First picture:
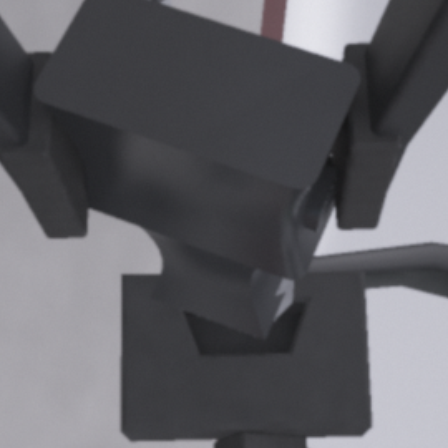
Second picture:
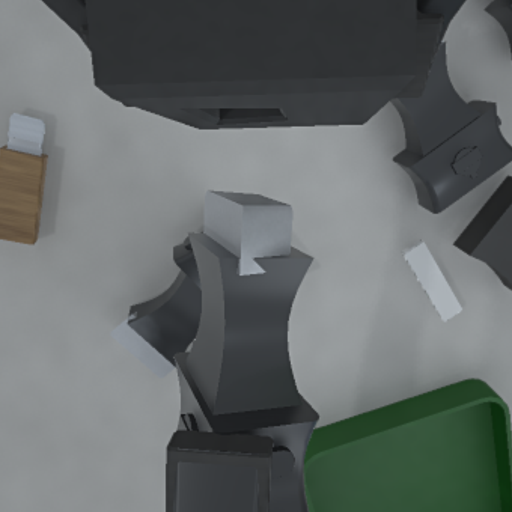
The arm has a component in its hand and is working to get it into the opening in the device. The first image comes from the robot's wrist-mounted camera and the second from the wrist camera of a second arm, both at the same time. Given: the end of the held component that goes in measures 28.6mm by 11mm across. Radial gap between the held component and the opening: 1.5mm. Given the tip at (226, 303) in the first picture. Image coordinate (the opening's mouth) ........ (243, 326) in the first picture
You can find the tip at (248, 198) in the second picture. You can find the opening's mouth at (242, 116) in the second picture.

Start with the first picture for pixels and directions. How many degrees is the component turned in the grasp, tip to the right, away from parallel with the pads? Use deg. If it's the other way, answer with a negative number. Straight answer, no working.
0.0
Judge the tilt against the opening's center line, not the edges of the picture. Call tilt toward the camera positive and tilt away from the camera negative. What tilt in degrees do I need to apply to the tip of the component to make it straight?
-6.4°
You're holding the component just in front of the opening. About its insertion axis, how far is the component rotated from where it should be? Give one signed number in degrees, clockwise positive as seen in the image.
+23.6°
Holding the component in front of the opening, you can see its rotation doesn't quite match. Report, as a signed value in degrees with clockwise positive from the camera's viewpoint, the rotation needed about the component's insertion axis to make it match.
-23.6 degrees
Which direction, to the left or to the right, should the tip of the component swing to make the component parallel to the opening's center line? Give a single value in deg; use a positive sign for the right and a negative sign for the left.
-2.1
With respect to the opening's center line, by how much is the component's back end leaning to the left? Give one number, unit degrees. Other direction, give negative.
2.1
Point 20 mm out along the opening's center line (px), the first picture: (244, 296)
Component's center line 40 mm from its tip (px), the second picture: (239, 384)
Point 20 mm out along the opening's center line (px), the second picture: (249, 224)
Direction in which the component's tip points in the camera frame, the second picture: [0.08, -0.96, -0.26]
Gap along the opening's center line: 15 mm
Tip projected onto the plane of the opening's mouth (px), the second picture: (244, 118)
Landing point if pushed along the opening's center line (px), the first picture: (227, 326)
